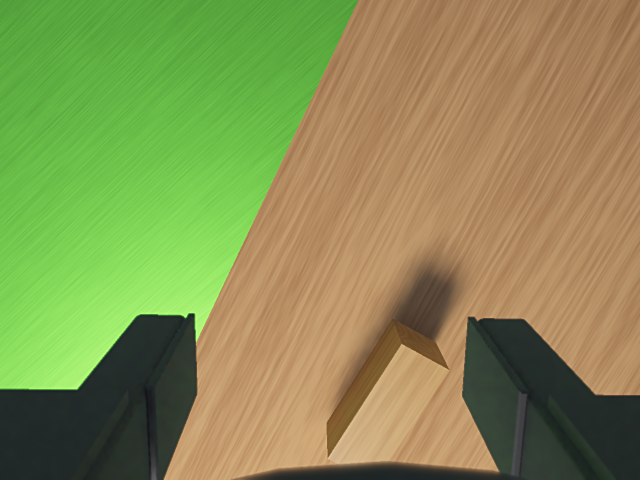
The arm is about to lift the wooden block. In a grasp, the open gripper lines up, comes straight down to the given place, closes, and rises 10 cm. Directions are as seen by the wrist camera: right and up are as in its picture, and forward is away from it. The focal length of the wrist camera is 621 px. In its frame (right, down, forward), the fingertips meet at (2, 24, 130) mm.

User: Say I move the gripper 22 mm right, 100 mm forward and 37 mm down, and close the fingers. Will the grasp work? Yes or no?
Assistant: Yes
